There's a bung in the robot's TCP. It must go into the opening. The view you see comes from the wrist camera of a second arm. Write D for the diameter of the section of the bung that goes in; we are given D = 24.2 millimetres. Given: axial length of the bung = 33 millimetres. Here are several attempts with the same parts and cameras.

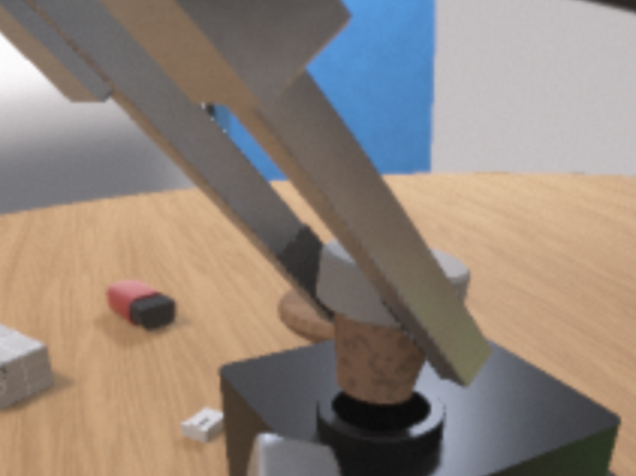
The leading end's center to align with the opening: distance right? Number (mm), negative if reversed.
2
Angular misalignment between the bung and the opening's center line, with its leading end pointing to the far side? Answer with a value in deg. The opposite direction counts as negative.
-2.4
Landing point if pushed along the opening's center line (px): (373, 406)

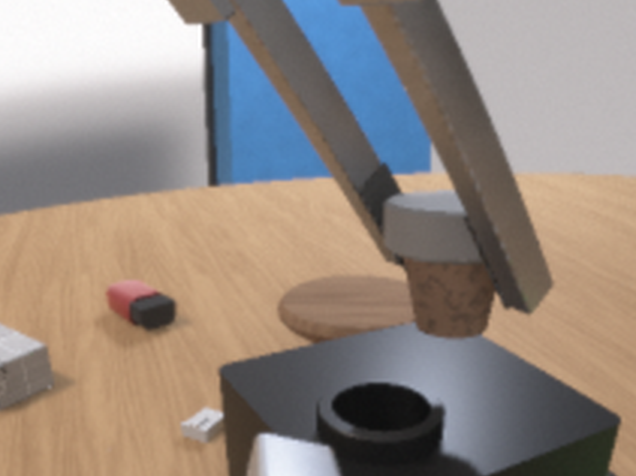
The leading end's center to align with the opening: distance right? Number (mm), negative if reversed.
-16
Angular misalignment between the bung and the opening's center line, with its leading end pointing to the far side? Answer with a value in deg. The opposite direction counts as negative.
-2.1
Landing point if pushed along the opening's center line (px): (446, 379)

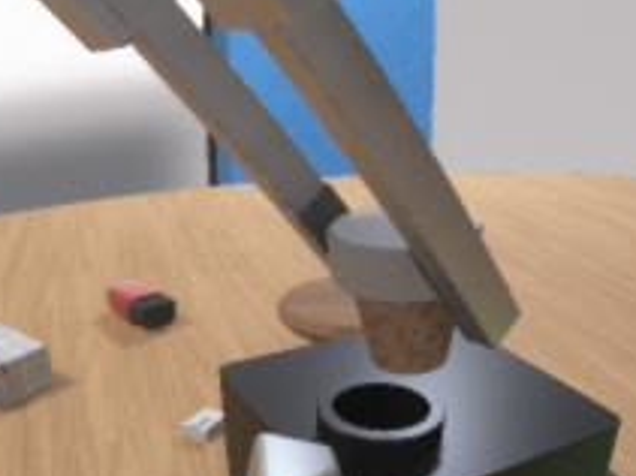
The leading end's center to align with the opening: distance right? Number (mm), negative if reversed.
-6
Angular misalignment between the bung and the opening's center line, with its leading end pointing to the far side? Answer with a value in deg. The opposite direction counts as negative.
4.4
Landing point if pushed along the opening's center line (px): (405, 407)

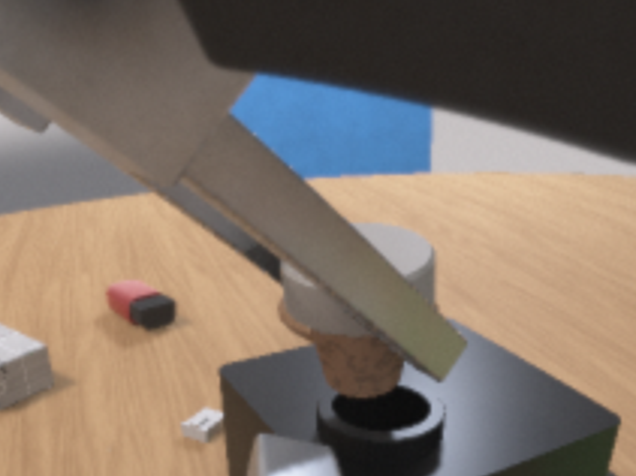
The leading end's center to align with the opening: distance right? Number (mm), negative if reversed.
5
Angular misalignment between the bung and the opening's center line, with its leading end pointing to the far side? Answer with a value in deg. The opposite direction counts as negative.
8.7
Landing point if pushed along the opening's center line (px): (362, 403)

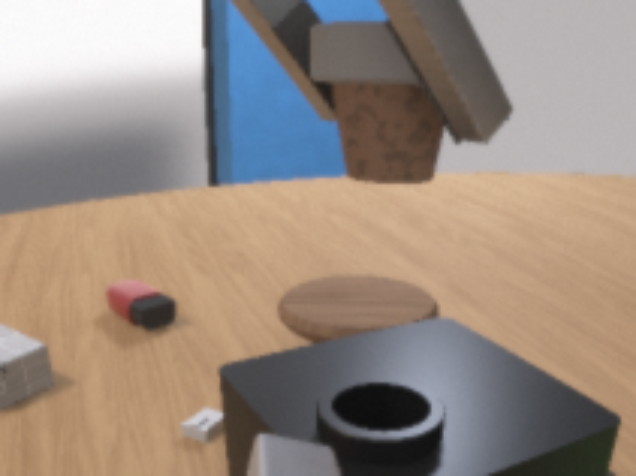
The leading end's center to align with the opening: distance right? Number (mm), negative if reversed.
0
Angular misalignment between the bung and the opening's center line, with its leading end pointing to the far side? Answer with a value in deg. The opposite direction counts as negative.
0.0
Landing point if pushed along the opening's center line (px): (381, 405)

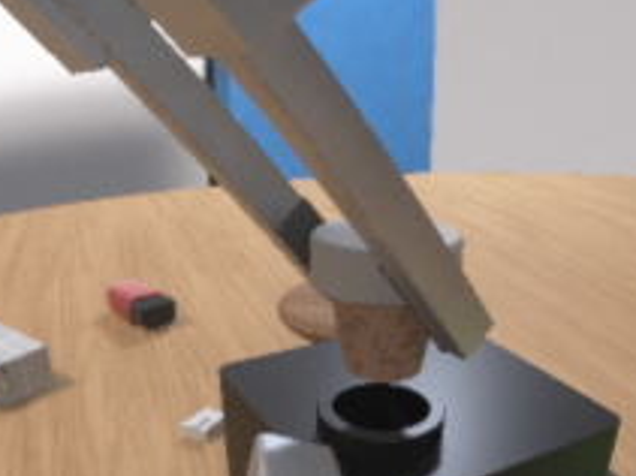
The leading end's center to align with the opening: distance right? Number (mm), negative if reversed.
0
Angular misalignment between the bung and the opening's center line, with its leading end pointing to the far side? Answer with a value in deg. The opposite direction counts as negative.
-0.5
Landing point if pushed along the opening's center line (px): (381, 405)

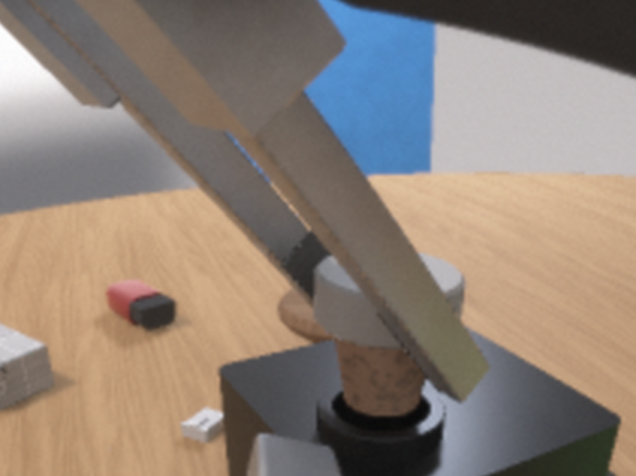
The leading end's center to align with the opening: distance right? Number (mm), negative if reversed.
0
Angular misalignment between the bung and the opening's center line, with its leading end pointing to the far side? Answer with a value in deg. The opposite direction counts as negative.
1.6
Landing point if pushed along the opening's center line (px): (381, 405)

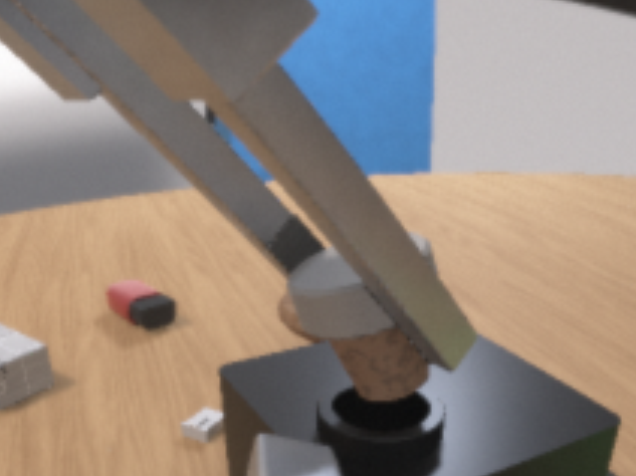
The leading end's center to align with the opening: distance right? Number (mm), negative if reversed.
-3
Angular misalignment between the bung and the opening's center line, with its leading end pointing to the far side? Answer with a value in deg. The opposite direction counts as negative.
3.1
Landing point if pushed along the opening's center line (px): (392, 400)
